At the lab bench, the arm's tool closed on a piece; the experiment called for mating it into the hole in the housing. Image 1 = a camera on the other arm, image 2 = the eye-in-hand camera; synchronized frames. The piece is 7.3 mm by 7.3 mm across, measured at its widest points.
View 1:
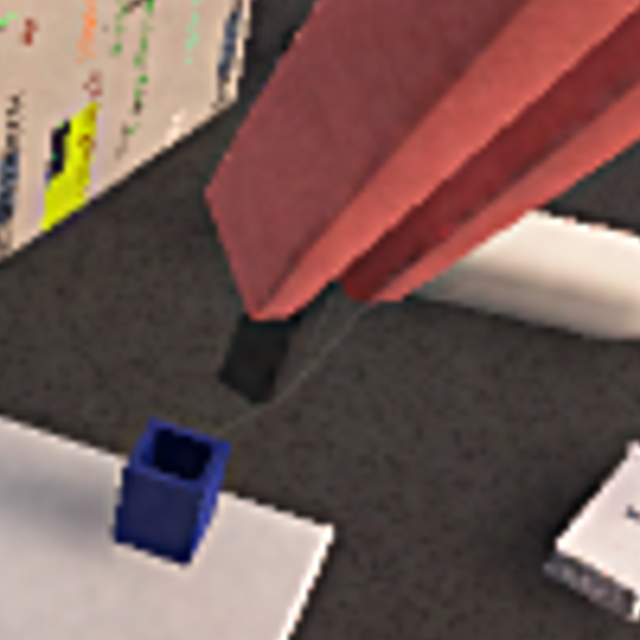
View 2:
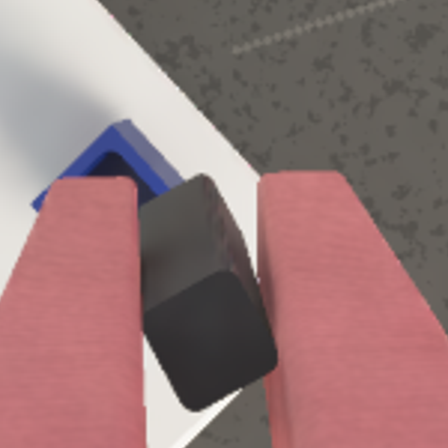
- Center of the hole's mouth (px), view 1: (177, 454)
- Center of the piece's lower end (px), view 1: (252, 380)
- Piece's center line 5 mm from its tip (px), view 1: (266, 349)
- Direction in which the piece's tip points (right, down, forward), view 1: [-0.20, 0.77, 0.61]
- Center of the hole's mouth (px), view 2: (109, 207)
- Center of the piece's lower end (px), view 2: (190, 229)
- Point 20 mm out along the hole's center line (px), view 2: (76, 229)
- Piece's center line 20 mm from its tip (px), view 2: (199, 281)
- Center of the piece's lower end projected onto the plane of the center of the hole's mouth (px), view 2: (201, 217)
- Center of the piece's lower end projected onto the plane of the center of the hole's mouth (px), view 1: (239, 443)
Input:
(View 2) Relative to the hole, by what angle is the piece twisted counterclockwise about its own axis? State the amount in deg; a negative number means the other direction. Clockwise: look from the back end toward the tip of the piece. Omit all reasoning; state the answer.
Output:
-15.0
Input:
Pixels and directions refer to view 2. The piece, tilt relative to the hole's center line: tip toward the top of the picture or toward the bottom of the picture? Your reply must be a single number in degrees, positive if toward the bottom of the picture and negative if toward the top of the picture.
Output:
-5.4
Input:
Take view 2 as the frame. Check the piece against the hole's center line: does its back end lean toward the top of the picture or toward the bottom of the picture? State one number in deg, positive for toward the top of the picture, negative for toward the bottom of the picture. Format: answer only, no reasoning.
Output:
-5.4
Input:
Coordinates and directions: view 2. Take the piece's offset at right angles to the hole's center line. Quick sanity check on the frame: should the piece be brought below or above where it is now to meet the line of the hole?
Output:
Above
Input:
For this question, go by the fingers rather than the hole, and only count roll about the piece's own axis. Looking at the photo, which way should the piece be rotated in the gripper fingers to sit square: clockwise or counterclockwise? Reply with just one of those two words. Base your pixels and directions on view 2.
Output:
clockwise
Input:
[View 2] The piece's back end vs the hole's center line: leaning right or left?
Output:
Right
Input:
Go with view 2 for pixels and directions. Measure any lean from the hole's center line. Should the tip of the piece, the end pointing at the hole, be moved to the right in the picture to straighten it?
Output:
Yes
